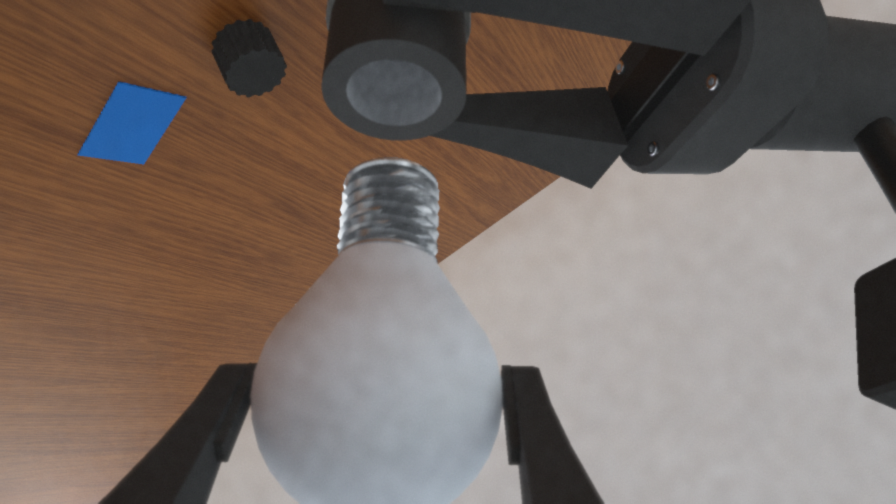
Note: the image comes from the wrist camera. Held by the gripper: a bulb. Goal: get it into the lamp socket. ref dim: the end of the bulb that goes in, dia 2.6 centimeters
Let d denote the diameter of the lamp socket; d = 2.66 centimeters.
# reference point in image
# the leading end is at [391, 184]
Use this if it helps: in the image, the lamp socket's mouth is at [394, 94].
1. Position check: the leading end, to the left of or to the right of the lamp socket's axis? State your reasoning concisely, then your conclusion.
Leading end at [391, 184], lamp socket at [394, 94]
Gap along the axis ≈ 26.0 mm
Pushed straight in, it lands at [396, 110]
Its miss has a component of 3.2 px to the right
Scale that way ≈ 3.53 px/mm
Offset = 3.2 / 3.53 = 0.9 mm
Answer: right

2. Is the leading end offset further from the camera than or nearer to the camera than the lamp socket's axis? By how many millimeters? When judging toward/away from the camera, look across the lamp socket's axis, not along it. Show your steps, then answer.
Leading end at [391, 184], lamp socket at [394, 94]
Gap along the axis ≈ 26.0 mm
Pushed straight in, it lands at [396, 110]
Its miss has a component of 15.7 px further from the camera
Scale that way ≈ 2.4 px/mm
Offset = 15.7 / 2.4 = 6.5 mm
Answer: further, 6.5 mm
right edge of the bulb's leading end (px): [435, 187]
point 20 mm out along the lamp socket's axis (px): [390, 151]
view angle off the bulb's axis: 55°
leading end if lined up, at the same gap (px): [389, 169]
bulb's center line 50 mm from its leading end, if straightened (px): [381, 358]
